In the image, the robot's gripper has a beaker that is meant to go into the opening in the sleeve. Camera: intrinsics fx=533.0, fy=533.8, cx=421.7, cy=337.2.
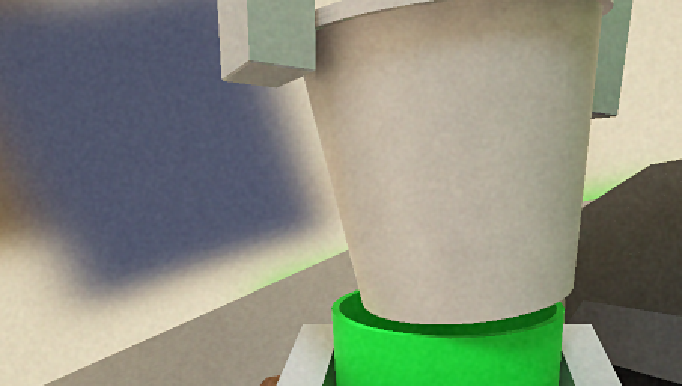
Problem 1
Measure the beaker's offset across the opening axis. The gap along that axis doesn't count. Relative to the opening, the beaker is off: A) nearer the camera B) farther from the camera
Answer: A
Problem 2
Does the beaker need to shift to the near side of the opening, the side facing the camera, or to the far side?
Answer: far
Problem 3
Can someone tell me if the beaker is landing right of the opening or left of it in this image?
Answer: It's landing right of it.
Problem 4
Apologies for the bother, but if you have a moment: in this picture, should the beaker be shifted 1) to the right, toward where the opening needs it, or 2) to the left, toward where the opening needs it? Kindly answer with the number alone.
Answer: 2
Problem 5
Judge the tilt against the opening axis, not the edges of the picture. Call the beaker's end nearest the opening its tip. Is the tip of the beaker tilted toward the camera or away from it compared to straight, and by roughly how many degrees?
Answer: Away from the camera, 4°
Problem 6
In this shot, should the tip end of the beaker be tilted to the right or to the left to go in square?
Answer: It should be tilted to the left.
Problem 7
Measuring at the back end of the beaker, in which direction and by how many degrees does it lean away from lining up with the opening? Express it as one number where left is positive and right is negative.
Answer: +5°
